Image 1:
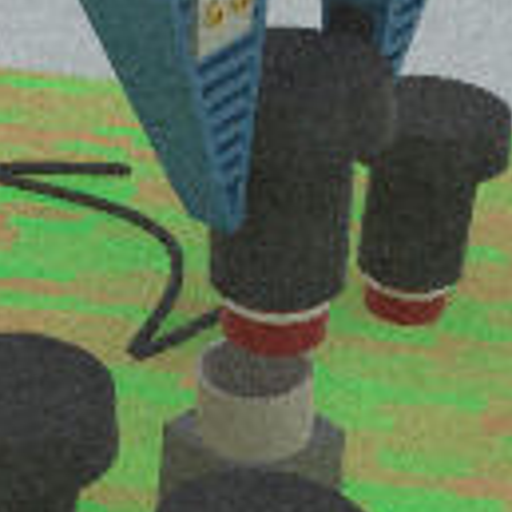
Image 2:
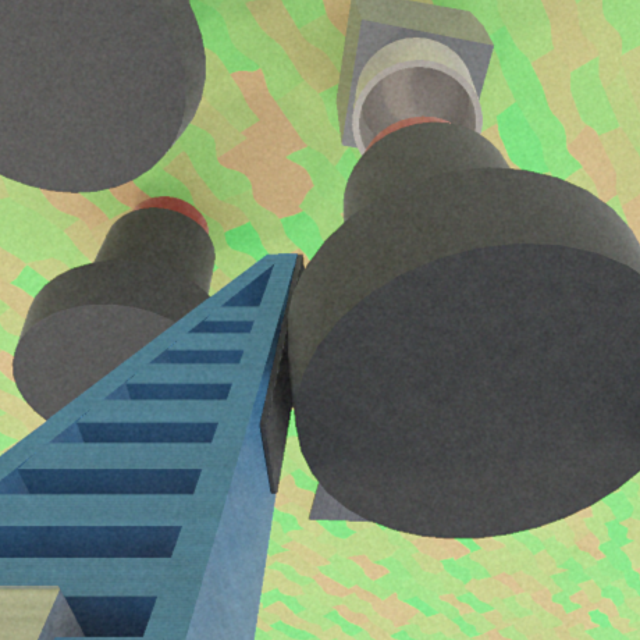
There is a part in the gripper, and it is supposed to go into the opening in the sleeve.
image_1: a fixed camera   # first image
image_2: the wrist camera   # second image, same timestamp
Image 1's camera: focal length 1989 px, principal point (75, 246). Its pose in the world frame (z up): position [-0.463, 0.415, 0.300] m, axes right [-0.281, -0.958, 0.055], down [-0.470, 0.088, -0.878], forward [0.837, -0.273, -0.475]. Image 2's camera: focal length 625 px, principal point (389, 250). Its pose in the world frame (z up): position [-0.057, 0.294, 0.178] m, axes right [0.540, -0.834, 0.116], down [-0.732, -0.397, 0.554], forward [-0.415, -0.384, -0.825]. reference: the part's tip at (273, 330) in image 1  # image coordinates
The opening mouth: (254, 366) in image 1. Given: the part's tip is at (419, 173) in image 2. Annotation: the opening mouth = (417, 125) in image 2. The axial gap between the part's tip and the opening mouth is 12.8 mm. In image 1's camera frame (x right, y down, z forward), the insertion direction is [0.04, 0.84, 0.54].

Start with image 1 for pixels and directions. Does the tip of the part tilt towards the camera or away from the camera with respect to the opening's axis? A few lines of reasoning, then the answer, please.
Tip at (273, 330)
50 mm back along its center line: (284, 136)
If it were straight, that would be at (277, 145)
The difference has a component of 9.9 px away from the camera
At about 2.24 px/mm, that's 9.9 / 2.24 = 4.4 mm
Its tail end leans asin(4.4 / 50) = 5° that way, so its tip points towards the camera
Answer: towards
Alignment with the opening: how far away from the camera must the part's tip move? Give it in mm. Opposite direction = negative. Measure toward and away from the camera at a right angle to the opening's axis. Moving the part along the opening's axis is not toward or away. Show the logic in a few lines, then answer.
Image 1: tip at (273, 330), opening at (254, 366)
Image 2: tip at (419, 173), opening at (417, 125)
Let g be the gap along the axis, d the offset away from image 1's camera, and s the offset to the right in image 1
s ≈ 4.4 mm
In image 1 it looks 8.5 mm out along the axis: 0.81 g + 0.59 d = 8.5
In image 2 it looks -0.6 mm across the axis (right is positive): 0.88 d + 0.48 s = -0.6
Solving: g = 12.7 mm, d = -3.1 mm
Answer: 3.1
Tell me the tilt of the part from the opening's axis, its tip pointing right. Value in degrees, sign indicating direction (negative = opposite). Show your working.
Tip at (273, 330)
50 mm back along its center line: (284, 136)
If it were straight, that would be at (277, 145)
The difference has a component of 6.6 px right
At about 4.54 px/mm, that's 6.6 / 4.54 = 1.5 mm
Its tail end leans asin(1.5 / 50) = 2° that way, so its tip points left
Answer: -2
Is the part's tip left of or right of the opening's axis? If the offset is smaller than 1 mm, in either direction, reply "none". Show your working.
Tip at (273, 330), opening at (254, 366)
Gap along the axis ≈ 12.8 mm
Pushed straight in, it lands at (273, 374)
Its miss has a component of 18.6 px right
Scale that way ≈ 4.22 px/mm
Offset = 18.6 / 4.22 = 4.4 mm
Answer: right
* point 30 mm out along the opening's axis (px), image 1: (256, 261)
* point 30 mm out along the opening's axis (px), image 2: (423, 187)
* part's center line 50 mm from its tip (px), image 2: (466, 322)
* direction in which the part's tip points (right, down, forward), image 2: [-0.09, -0.51, 0.85]
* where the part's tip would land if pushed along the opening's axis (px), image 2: (416, 148)
